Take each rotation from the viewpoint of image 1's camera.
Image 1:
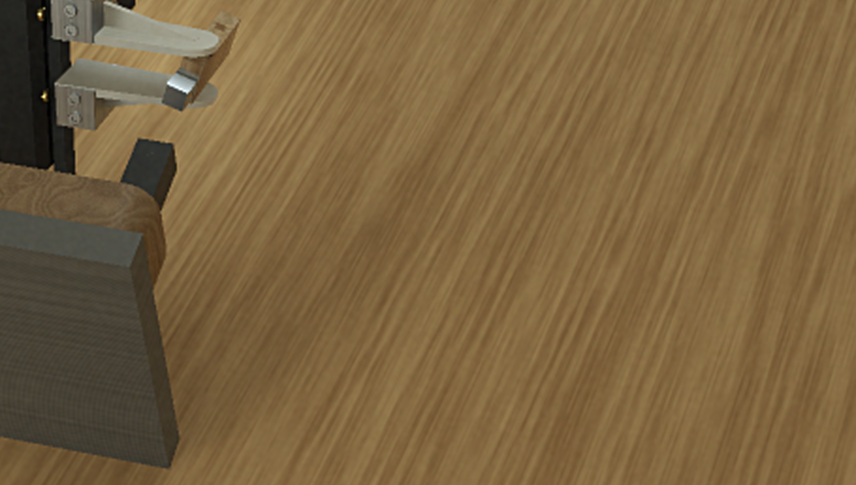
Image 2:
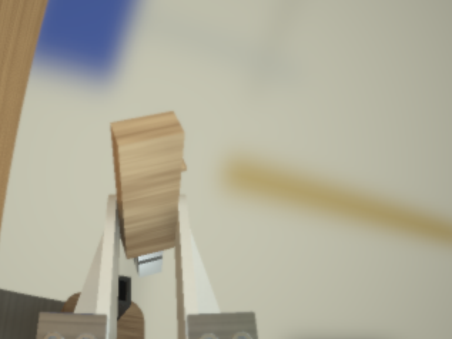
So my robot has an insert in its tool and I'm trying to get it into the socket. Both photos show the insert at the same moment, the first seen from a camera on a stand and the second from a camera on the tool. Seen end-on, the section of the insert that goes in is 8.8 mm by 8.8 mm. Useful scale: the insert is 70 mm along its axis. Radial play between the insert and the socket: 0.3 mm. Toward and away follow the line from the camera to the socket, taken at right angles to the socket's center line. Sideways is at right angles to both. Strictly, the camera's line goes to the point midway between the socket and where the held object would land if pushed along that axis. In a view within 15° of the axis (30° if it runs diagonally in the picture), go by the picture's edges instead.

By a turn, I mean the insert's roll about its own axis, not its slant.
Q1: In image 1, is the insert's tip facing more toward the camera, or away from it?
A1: Toward

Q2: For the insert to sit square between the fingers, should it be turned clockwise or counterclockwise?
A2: Counterclockwise
